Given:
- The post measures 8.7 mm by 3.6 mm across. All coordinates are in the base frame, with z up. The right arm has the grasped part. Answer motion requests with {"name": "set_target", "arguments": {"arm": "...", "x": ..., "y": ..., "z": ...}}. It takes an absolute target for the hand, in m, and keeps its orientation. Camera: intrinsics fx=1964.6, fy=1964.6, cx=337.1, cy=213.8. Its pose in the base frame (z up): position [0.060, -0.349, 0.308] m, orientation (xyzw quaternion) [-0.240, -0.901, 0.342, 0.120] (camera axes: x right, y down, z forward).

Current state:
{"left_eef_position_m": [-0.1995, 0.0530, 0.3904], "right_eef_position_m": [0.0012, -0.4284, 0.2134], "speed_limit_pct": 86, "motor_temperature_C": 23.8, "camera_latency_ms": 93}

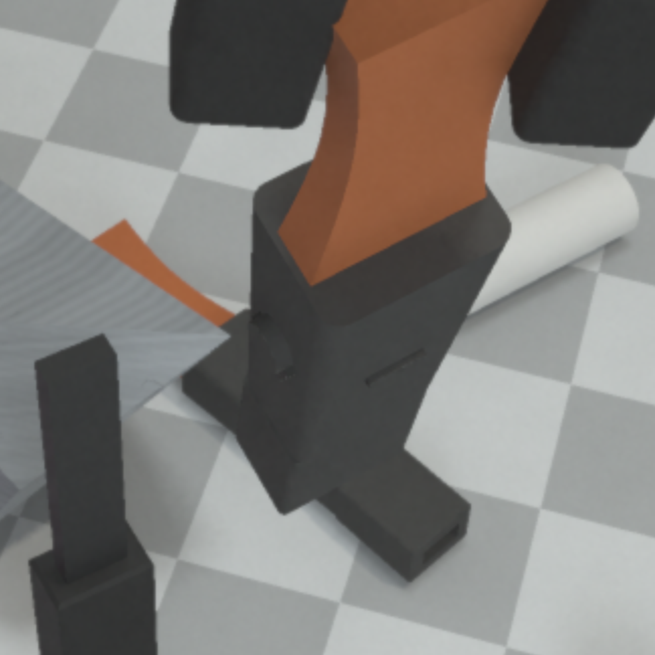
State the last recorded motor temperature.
23.8 C
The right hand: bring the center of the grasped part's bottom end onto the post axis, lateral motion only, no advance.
{"name": "set_target", "arguments": {"arm": "right", "x": 0.0175, "y": -0.4548, "z": 0.2134}}
